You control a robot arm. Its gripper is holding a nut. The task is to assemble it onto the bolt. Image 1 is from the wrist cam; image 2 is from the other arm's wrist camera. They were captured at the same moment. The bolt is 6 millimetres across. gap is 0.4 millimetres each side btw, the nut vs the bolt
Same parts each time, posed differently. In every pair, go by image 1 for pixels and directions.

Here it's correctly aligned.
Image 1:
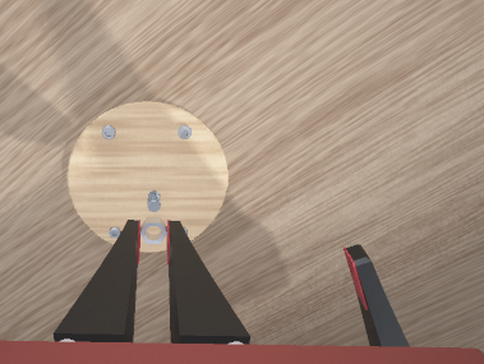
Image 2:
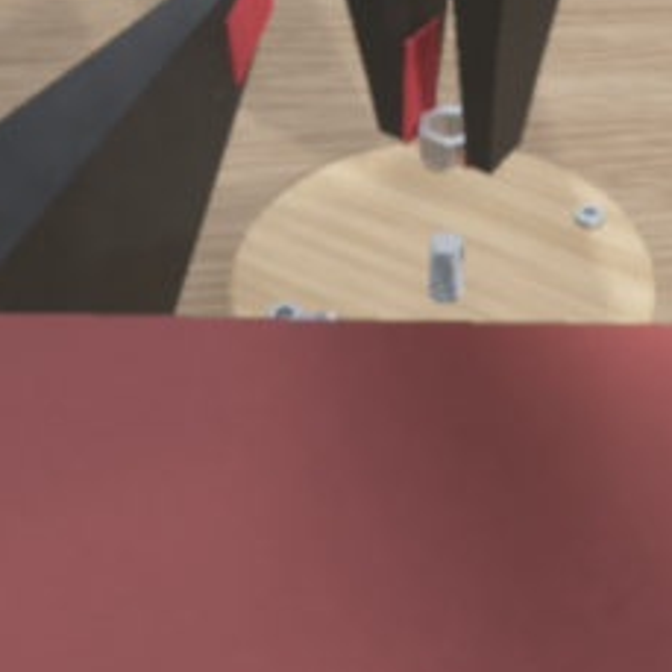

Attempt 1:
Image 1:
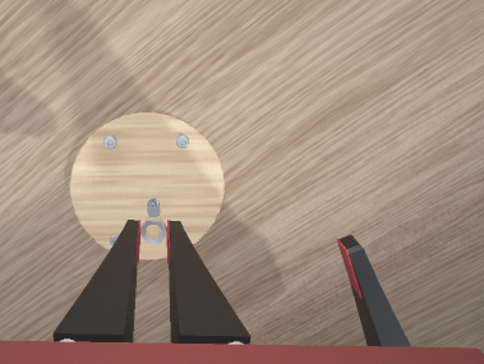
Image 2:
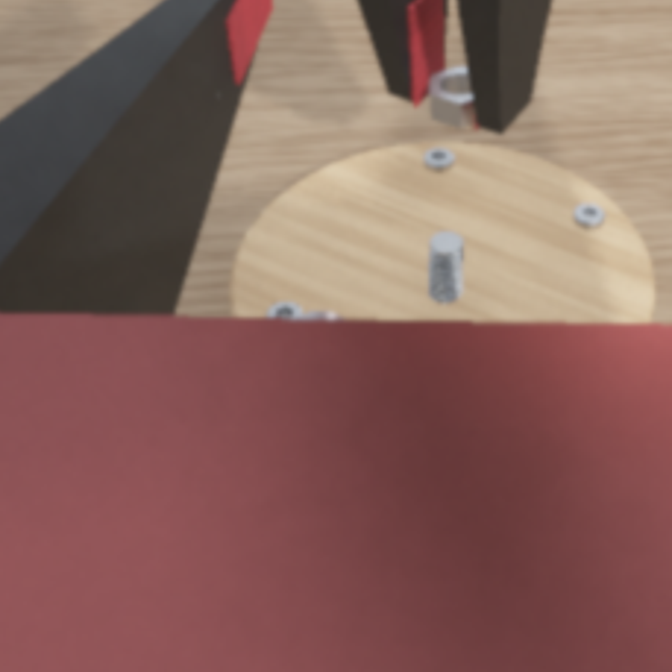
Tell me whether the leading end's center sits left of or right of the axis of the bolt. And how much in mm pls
0.0 mm
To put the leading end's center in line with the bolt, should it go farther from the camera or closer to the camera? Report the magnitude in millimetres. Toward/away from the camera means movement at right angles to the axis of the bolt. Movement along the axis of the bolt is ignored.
Farther, 3.5 mm
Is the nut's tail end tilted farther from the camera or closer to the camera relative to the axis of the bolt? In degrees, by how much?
Closer, 1°
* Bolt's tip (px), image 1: x=153, y=212
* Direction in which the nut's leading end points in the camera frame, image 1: [0.06, -0.42, 0.91]

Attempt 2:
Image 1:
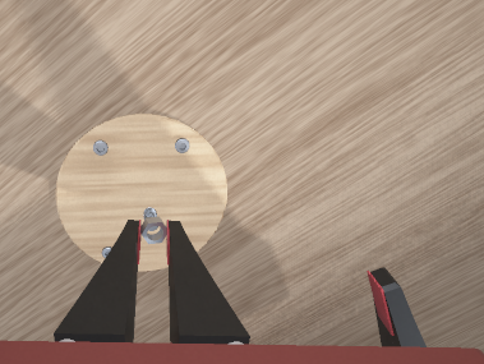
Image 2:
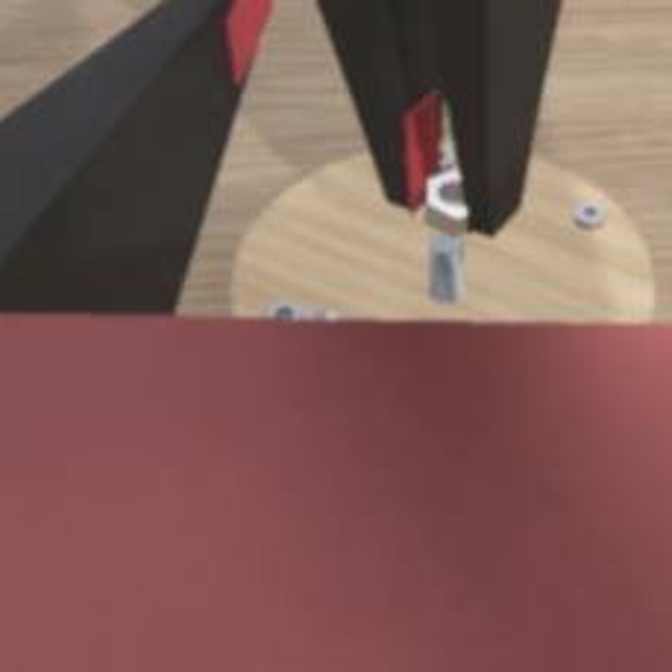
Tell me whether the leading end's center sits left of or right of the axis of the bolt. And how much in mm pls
Right, 0.3 mm
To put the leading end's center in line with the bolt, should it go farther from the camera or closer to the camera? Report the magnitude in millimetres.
Farther, 1.7 mm
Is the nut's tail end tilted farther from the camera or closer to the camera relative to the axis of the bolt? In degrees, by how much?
Farther, 2°
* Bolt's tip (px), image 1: x=151, y=225
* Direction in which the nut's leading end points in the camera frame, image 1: [-0.21, -0.51, 0.83]

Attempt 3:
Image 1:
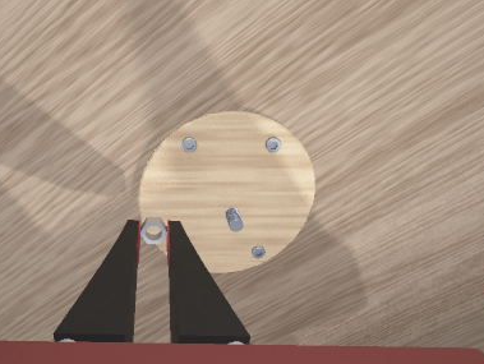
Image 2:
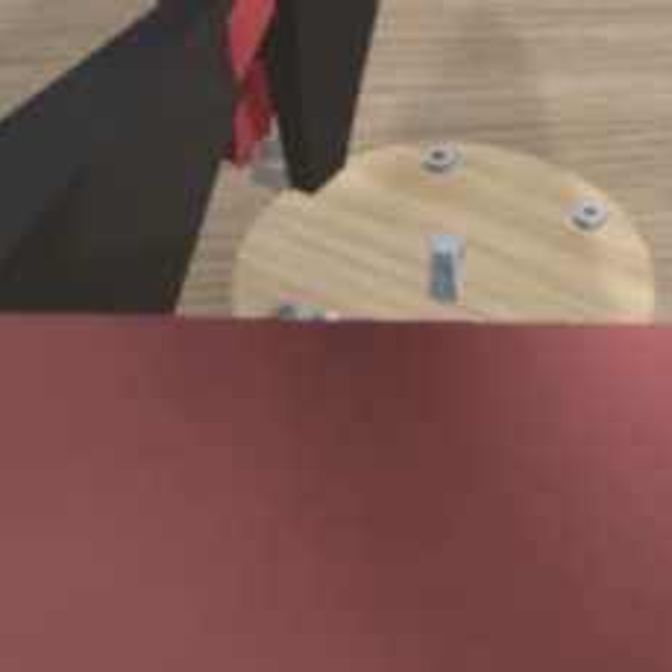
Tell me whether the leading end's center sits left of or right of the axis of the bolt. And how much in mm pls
Left, 33.4 mm
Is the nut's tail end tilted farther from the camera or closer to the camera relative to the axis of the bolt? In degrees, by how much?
0°
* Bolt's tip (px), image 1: x=236, y=225
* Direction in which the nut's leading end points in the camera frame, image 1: [0.00, -0.51, 0.86]

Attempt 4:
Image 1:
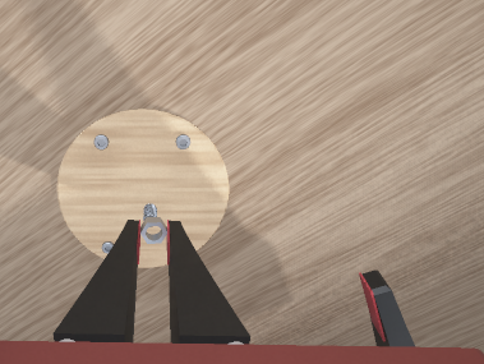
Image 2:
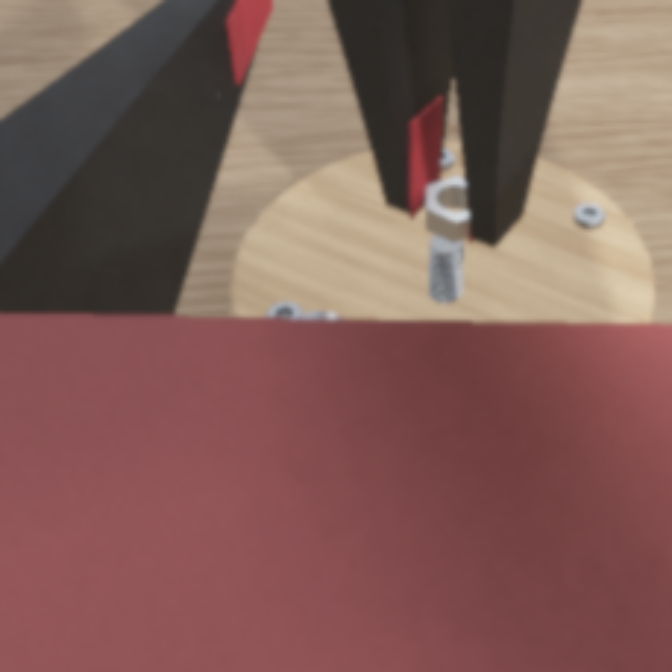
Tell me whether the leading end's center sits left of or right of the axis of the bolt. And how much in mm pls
Right, 1.3 mm
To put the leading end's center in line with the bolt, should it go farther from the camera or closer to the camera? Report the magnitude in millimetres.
0.0 mm
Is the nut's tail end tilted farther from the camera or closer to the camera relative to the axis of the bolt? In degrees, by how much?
0°
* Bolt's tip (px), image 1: x=150, y=221
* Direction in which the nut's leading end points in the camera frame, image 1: [-0.07, -0.51, 0.86]
